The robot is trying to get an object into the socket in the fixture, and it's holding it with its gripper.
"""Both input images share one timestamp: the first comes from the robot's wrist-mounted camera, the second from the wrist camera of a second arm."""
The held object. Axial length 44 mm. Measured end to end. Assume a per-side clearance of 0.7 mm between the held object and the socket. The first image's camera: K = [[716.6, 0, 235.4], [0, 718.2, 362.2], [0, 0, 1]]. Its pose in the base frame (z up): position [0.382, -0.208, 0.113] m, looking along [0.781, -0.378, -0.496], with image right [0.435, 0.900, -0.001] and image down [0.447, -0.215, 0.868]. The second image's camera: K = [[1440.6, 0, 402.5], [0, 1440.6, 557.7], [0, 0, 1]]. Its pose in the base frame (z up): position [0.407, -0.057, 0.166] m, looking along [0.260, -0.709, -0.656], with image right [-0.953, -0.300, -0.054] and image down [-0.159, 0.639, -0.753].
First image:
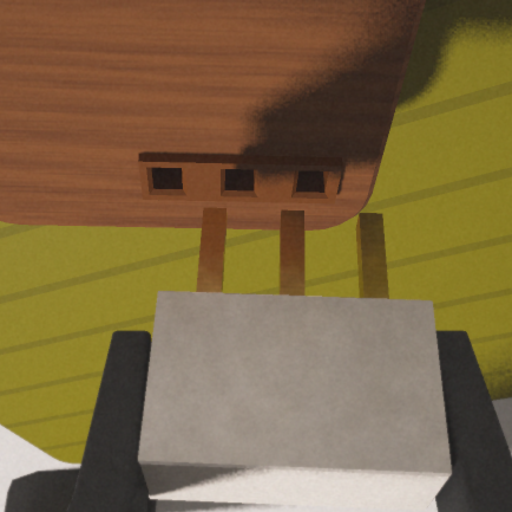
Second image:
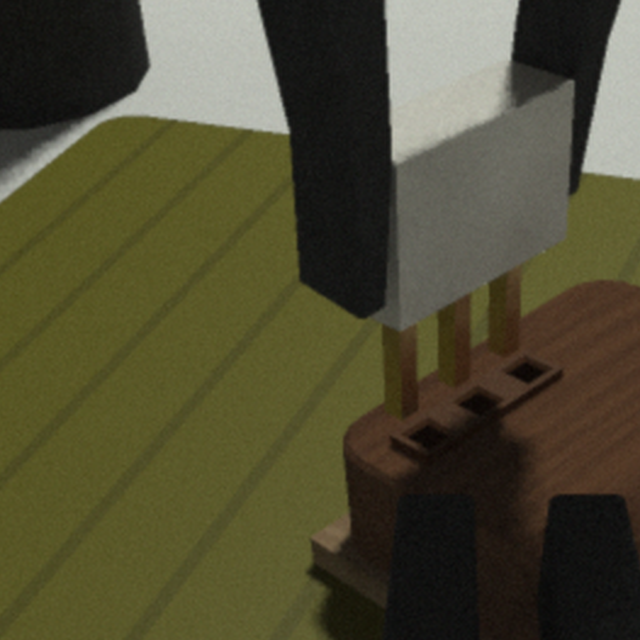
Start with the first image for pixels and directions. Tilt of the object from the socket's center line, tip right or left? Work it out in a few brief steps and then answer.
Tip at [292, 218]
30 mm back along its center line: [291, 388]
If it were straight, that would be at [300, 388]
The difference has a component of 9.4 px left
At about 7.41 px/mm, that's 9.4 / 7.41 = 1.3 mm
Its back end leans asin(1.3 / 30) = 2° that way, so its tip points right
Answer: Right
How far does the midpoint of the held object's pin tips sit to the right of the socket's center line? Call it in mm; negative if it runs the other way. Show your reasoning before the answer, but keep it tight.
Tip at [292, 218], socket at [239, 183]
Gap along the axis ≈ 9.4 mm
Pushed straight in, it lands at [289, 173]
Its miss has a component of 50.2 px right
Scale that way ≈ 6.1 px/mm
Offset = 50.2 / 6.1 = 8.2 mm
Answer: 8.2
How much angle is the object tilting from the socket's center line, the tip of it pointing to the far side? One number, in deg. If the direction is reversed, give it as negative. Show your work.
Tip at [292, 218]
30 mm back along its center line: [291, 388]
If it were straight, that would be at [300, 388]
The difference has a component of 0.5 px to the near side
At about 3.44 px/mm, that's 0.5 / 3.44 = 0.1 mm
Its back end leans asin(0.1 / 30) = 0° that way
Answer: 0
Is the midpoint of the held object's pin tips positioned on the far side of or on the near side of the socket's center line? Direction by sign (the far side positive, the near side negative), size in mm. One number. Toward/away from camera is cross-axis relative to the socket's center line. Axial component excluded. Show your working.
The first image: tip at [292, 218], socket at [239, 183]
The second image: tip at [454, 379], socket at [478, 400]
Let g be the gap along the axis, d the offset away from the first image's camera, and s the offset to the right in the first image
s ≈ 8.2 mm
In the first image it looks 5.3 mm out along the axis: 0.72 g + 0.69 d - 0.03 s = 5.3
In the second image it looks -3.8 mm across the axis (right is positive): -0.78 d - 0.63 s = -3.8
Solving: g = 9.4 mm, d = -1.8 mm
Answer: -1.8
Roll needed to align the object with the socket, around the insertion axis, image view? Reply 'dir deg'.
cw 2
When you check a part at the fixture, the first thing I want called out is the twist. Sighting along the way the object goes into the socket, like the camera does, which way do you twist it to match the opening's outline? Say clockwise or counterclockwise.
clockwise
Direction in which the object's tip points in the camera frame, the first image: [0.04, -0.87, 0.50]
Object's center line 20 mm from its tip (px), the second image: [454, 265]
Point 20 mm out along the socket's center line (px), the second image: [476, 295]
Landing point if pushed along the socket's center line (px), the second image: [455, 428]
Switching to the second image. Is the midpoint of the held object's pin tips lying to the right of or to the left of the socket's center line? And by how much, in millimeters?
Left, 3.8 mm
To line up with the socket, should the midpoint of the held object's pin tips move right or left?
Right
